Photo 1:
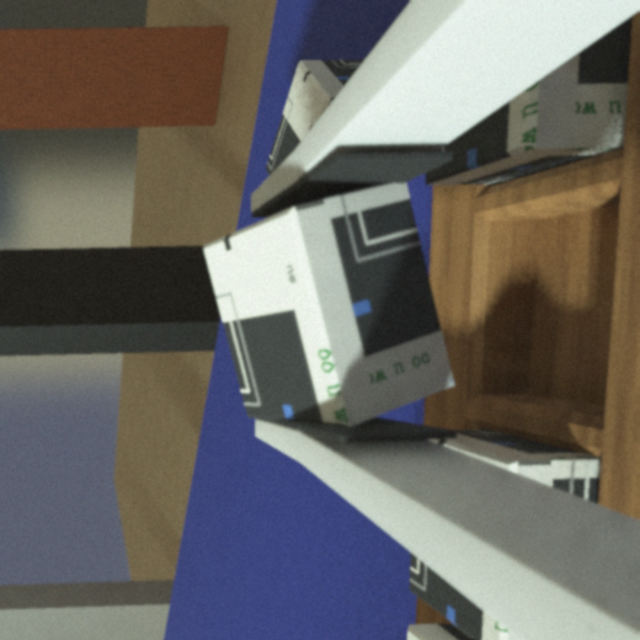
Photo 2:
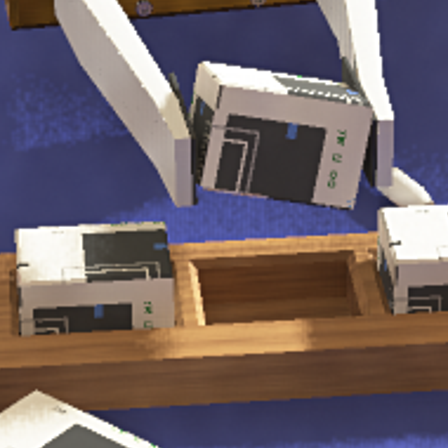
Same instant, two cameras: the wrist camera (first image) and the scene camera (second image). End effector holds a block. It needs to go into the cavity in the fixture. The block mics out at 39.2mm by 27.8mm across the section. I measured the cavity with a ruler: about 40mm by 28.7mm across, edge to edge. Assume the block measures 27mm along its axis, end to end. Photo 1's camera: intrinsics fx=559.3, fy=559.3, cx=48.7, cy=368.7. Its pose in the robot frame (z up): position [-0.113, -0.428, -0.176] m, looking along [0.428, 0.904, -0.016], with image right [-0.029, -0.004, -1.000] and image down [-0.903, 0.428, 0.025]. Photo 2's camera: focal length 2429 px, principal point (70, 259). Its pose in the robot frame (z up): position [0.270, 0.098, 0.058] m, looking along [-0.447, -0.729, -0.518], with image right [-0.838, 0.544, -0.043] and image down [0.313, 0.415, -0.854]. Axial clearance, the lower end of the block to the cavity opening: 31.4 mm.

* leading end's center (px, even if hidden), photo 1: (370, 294)
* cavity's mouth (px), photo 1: (531, 308)
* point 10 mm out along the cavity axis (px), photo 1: (483, 309)
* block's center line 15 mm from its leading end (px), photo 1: (314, 311)
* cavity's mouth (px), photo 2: (277, 286)
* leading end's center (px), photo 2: (264, 188)
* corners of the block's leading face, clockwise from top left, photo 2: (183, 166), (323, 187), (348, 210), (202, 189)
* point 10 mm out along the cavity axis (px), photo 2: (277, 253)
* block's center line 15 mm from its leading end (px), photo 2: (276, 130)
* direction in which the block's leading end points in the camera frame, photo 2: [-0.17, 0.96, 0.23]
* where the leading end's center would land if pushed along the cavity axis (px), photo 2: (264, 294)
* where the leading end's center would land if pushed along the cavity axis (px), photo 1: (519, 290)
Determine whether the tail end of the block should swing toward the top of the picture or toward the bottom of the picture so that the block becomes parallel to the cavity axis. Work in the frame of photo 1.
up
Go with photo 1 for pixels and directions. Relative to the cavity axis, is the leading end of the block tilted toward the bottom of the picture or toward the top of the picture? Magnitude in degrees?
13° up
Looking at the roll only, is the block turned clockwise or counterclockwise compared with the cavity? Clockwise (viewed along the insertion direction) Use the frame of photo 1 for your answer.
counterclockwise
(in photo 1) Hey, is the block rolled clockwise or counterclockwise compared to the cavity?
counterclockwise
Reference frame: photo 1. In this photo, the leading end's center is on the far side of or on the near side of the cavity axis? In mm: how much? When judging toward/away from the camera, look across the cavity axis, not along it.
3.2 mm to the far side
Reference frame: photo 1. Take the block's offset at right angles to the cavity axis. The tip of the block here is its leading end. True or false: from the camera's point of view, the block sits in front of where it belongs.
False
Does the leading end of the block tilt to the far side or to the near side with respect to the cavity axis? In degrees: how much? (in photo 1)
18° to the far side
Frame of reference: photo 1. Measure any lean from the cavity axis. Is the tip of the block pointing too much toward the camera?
No
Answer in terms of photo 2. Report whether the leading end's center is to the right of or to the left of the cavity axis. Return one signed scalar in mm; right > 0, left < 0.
-3.4
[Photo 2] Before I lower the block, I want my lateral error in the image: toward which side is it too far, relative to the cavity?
The left.
